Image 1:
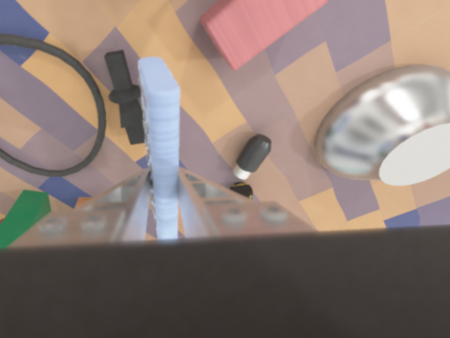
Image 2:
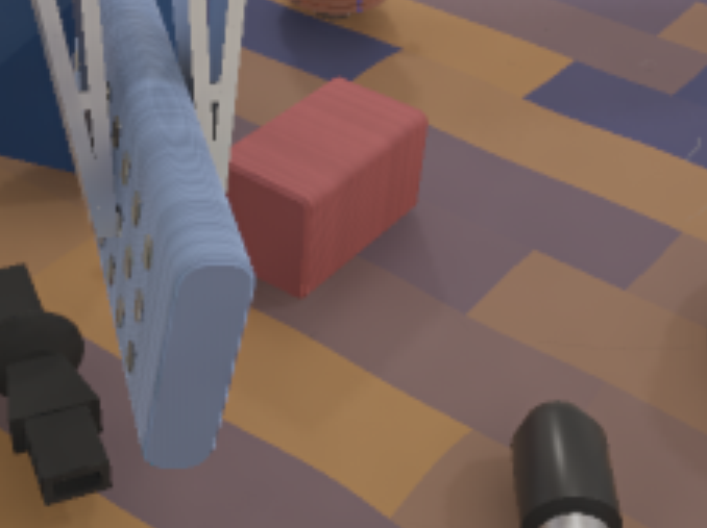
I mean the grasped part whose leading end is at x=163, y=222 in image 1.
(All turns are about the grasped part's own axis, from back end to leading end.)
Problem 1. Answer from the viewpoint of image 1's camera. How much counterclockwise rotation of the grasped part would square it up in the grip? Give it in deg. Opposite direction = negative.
-8
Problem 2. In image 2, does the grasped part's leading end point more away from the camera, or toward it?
Toward
